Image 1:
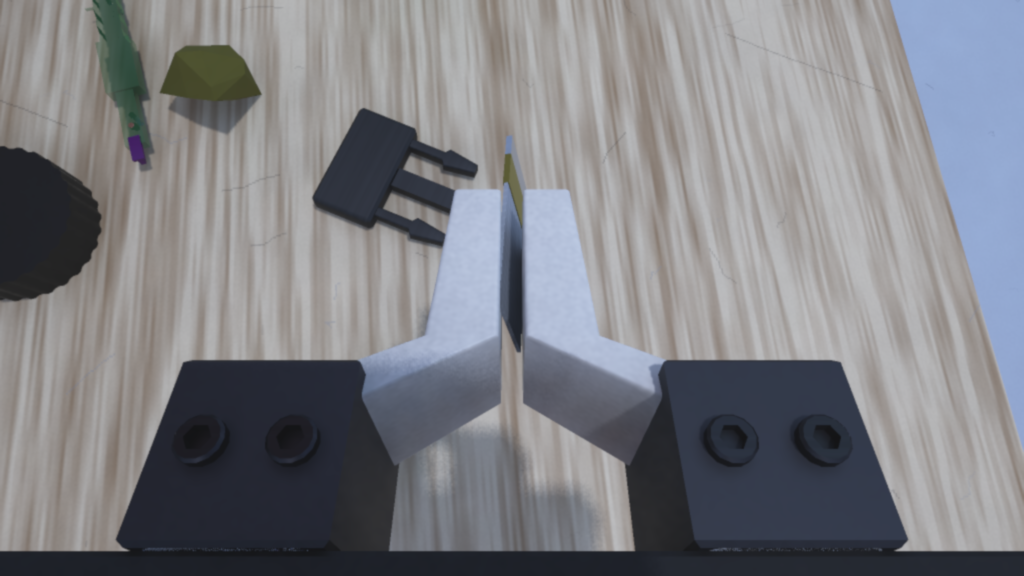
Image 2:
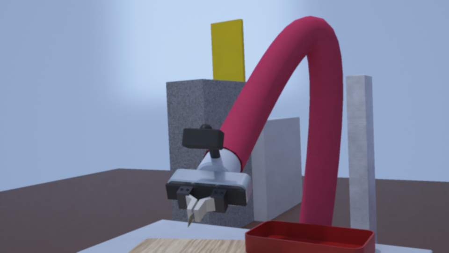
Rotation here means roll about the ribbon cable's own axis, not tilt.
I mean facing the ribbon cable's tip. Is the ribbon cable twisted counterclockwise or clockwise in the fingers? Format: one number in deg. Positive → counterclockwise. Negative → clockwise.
-12
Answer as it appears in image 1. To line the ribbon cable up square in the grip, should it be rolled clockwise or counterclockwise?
Clockwise
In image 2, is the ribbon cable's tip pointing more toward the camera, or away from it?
Toward
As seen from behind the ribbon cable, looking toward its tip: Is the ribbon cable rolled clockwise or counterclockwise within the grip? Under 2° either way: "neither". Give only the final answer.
Counterclockwise
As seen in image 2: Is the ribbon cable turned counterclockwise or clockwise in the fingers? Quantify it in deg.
12° clockwise
